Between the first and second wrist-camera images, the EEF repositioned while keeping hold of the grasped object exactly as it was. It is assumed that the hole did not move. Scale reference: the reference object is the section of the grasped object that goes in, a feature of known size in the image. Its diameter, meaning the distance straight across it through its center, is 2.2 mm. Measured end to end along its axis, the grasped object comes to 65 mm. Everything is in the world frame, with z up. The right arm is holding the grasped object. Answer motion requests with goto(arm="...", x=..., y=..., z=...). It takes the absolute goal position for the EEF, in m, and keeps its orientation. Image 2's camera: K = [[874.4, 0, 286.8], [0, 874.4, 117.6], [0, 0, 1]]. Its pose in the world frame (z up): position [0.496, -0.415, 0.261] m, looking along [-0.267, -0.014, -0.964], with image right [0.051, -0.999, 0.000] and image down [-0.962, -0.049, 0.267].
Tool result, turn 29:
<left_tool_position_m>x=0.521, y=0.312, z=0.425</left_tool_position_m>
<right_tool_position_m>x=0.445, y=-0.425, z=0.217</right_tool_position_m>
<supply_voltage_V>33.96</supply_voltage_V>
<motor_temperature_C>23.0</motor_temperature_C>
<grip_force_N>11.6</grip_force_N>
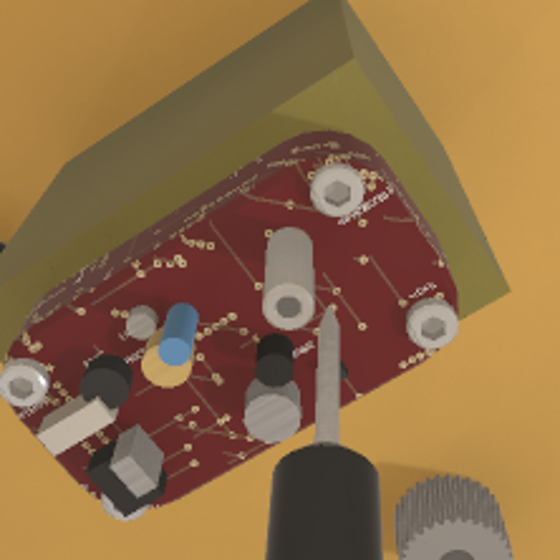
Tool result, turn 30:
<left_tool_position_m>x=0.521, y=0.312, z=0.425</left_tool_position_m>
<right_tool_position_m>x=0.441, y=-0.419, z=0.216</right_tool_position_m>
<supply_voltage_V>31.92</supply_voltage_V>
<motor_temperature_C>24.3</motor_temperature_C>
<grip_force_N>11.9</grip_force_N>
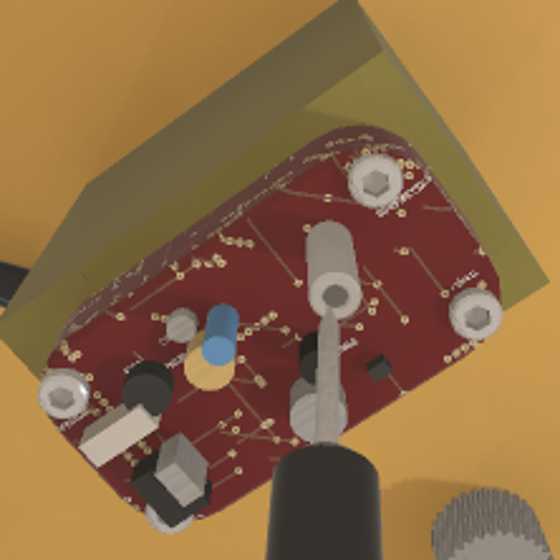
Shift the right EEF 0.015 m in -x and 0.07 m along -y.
goto(arm="right", x=0.426, y=-0.489, z=0.216)
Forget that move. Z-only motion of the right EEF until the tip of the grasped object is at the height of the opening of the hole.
goto(arm="right", x=0.441, y=-0.419, z=0.214)
